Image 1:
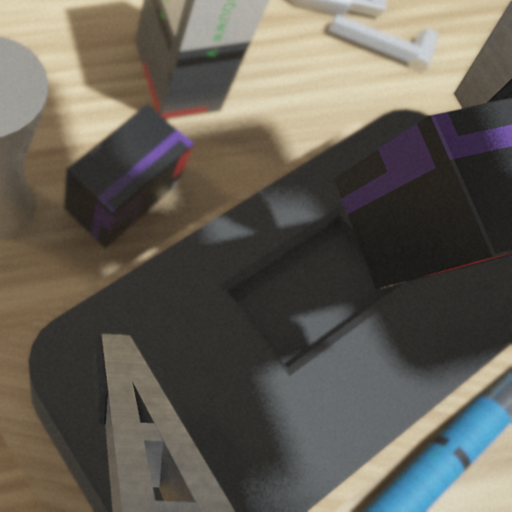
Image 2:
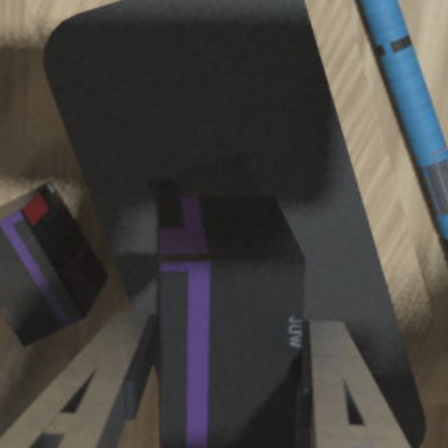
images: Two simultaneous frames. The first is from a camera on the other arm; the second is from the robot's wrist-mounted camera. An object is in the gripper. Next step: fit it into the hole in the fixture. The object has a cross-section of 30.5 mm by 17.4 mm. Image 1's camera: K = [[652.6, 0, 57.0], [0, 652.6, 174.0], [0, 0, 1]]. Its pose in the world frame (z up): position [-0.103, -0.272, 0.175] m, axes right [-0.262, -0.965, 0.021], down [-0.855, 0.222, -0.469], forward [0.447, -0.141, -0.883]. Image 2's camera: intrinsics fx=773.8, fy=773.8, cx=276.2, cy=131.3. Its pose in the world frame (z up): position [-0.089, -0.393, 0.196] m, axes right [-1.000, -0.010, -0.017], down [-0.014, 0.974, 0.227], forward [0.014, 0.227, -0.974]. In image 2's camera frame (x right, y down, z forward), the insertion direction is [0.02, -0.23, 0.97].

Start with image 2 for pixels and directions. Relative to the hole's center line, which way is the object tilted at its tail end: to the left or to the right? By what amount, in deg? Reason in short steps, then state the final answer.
Leading end at [215, 290]
20 mm back along its center line: [227, 356]
If it were straight, that would be at [200, 356]
The difference has a component of 26.3 px to the right
At about 7.71 px/mm, that's 26.3 / 7.71 = 3.4 mm
Its tail end leans asin(3.4 / 20) = 10° that way, so its leading end points to the left
Answer: right, 10°

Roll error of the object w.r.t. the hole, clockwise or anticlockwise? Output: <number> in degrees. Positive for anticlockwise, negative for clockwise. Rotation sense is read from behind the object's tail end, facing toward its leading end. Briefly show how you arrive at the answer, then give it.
Across its leading end, its midline runs from [158, 292] to [270, 288]
Matched to the hole, that would run from [161, 309] to [268, 271]
So it's rolled about 19° clockwise
Answer: -19

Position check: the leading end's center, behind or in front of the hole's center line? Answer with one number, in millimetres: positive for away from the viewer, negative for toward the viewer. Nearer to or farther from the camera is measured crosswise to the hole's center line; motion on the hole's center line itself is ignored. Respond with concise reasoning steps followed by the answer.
Image 2: leading end at [215, 290], hole at [223, 243]
Image 1: leading end at [444, 211], hole at [317, 284]
Let g be the gap along the axis, d the offset away from image 2's camera, and s the offset to the right in image 2
s ≈ 0.4 mm
In image 2 it looks 7.2 mm out along the axis: 0.37 g + 0.93 d = 7.2
In image 1 it looks 21.4 mm out along the axis: 0.48 g - 0.72 d - 0.49 s = 21.4
Solving: g = 35.4 mm, d = -6.4 mm
Answer: -6.4

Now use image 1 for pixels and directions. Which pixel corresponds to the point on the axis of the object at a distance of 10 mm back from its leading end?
[489, 193]

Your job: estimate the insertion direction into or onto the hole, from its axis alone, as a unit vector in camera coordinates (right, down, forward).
[-0.02, 0.47, 0.88]

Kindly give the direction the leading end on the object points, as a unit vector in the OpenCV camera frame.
[-0.06, 0.31, 0.95]

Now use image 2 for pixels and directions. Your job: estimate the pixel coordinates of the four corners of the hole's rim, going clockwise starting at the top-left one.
[155, 184], [243, 158], [289, 300], [204, 323]

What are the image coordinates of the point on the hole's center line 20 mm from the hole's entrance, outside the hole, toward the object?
[213, 285]

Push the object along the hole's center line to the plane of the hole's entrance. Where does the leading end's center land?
[231, 214]

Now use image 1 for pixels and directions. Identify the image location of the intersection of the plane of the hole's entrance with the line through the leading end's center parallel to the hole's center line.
[348, 285]

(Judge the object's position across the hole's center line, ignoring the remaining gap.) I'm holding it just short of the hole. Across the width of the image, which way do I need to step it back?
To the left.

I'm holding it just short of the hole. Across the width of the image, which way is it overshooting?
To the right.
